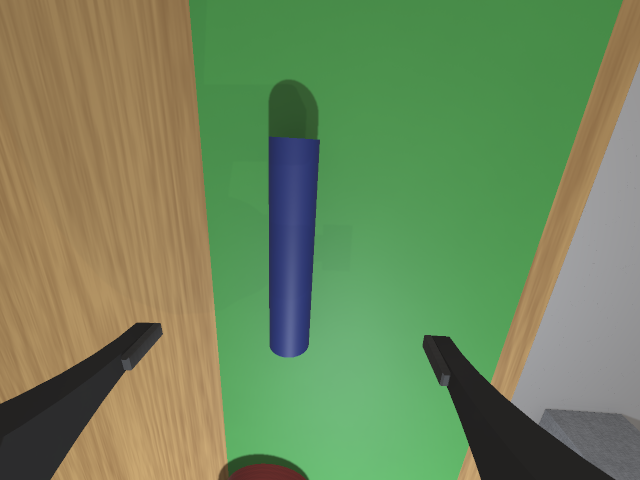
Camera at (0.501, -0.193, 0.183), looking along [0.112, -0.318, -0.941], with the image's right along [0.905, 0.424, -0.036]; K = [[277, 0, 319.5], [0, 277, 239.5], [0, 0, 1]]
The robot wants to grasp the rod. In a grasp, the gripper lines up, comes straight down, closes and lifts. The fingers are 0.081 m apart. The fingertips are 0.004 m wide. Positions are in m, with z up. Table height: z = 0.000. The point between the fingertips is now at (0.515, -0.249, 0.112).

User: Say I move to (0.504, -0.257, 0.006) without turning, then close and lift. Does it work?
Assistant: Yes

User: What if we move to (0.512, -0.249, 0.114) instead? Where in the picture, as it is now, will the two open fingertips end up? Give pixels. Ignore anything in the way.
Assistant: (149, 328) and (416, 341)

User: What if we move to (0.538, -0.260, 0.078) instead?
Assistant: (249, 318) and (429, 326)

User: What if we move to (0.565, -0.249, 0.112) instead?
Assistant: (309, 384) and (556, 397)

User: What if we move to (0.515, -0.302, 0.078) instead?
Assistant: (175, 365) and (340, 373)
